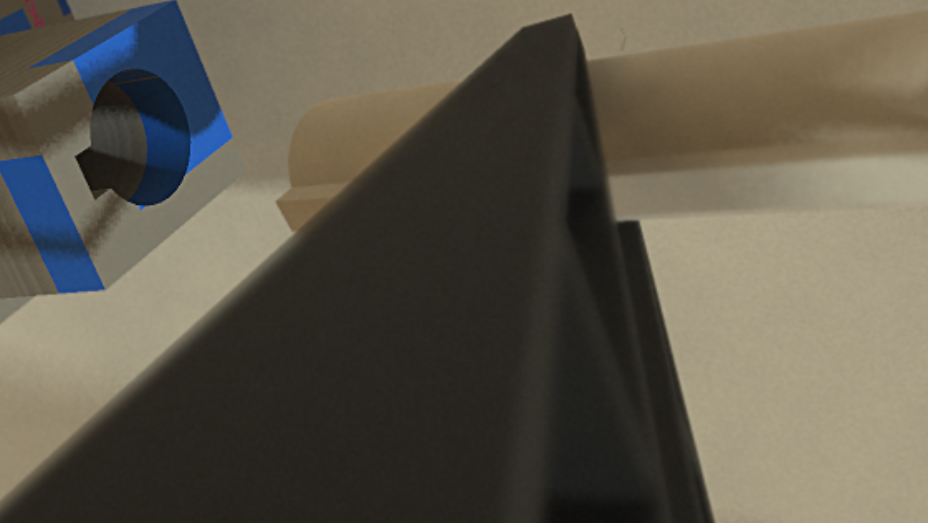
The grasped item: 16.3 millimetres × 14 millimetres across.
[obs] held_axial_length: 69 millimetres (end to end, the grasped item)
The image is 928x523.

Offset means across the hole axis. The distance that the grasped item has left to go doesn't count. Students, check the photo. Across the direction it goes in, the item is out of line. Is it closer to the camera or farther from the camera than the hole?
Closer
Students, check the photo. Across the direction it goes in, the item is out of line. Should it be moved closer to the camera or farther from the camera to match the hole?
Farther
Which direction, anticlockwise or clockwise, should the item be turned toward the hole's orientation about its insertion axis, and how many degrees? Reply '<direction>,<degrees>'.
clockwise,4
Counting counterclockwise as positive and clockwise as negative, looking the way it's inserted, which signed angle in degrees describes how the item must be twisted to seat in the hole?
-4°
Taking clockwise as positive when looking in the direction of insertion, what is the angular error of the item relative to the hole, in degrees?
-4°
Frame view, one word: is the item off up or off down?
down
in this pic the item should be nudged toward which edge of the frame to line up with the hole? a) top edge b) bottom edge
a
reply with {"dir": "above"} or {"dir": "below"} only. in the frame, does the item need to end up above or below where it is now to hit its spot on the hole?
{"dir": "above"}
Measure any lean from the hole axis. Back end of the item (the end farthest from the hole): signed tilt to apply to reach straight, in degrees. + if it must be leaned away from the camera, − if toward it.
14°
